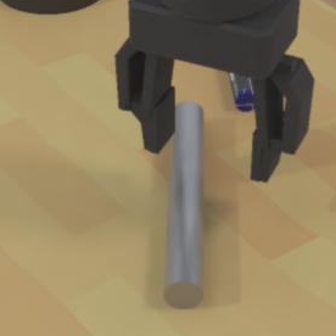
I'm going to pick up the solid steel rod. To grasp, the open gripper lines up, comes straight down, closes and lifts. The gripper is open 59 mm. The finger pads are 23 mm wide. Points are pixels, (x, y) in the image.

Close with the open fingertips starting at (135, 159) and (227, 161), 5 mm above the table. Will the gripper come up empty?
No.
